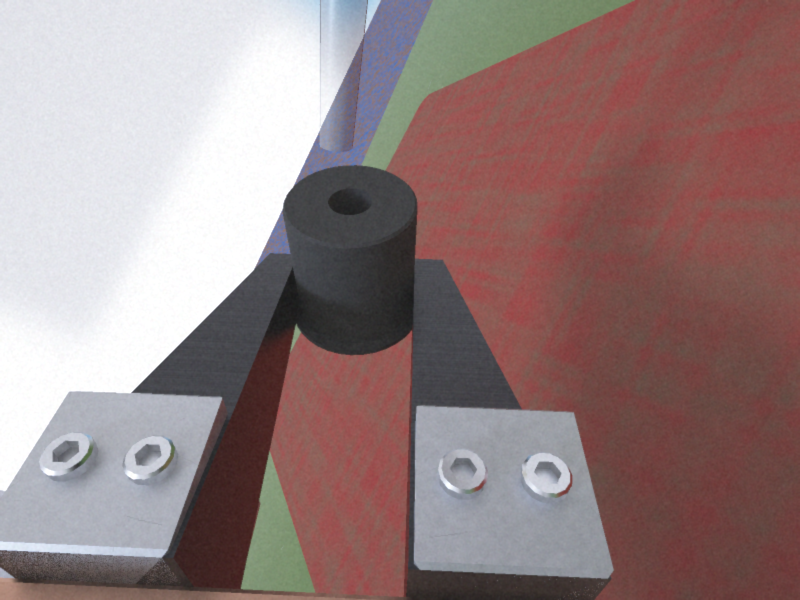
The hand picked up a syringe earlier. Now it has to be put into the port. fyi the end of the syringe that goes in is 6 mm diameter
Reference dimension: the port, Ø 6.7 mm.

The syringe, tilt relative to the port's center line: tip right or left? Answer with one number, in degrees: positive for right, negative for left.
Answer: -8
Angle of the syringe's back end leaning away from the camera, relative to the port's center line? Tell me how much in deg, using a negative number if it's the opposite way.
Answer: 10
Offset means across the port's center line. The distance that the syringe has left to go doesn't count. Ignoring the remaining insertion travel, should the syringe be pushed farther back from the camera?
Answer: No.
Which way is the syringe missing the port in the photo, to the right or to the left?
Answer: It's missing it to the left.
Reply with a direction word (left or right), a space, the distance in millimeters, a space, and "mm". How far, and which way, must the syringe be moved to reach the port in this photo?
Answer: right 1 mm
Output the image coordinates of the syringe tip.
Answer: x=336, y=145
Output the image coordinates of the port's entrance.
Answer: x=350, y=201
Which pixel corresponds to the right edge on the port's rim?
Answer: x=372, y=200
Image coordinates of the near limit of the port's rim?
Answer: x=351, y=215
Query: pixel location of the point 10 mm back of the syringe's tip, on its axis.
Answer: x=340, y=71
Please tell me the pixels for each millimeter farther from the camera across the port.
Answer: 4.0
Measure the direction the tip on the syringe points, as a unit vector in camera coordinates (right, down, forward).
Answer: [-0.13, 0.79, 0.59]
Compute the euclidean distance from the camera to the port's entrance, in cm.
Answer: 7.8 cm
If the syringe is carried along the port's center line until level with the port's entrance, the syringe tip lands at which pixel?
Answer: x=339, y=188
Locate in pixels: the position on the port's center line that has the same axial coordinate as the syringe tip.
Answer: x=347, y=157
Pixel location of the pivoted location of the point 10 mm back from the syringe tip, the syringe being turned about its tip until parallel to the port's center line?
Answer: x=330, y=76
